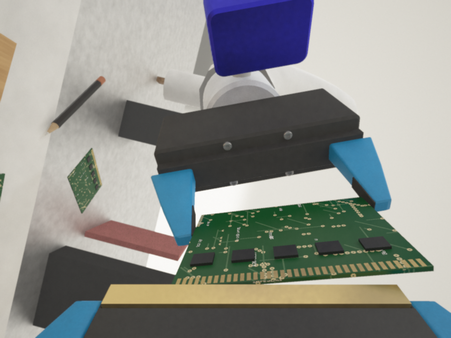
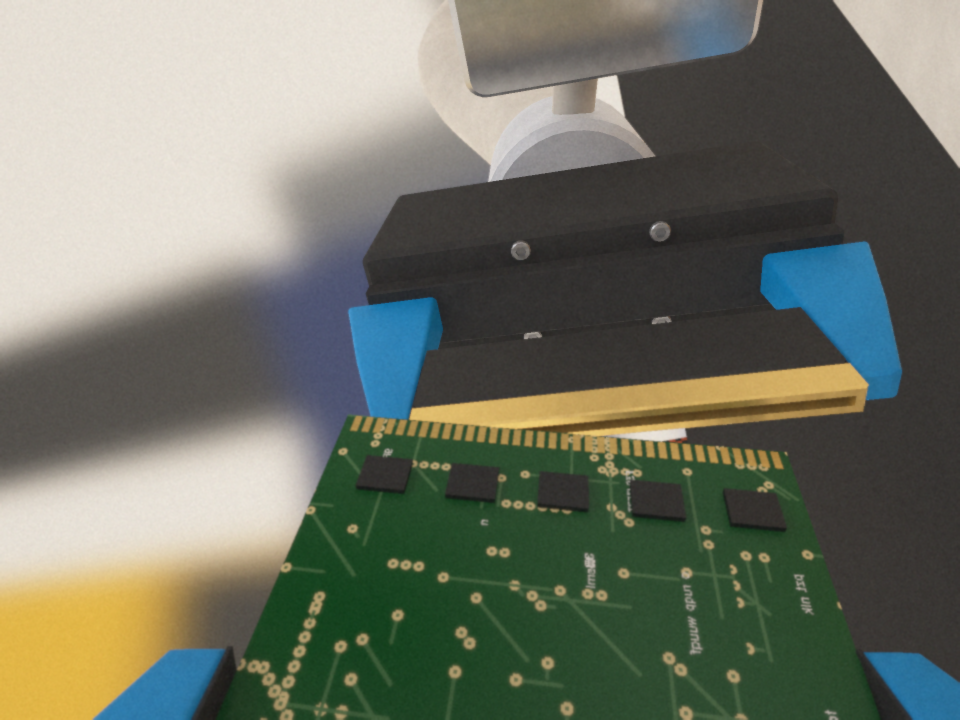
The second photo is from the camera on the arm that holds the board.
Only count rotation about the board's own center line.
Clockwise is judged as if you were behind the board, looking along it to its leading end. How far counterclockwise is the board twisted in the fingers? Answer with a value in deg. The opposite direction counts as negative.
1
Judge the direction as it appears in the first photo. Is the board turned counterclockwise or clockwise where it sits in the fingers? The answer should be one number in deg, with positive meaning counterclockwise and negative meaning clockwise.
-1
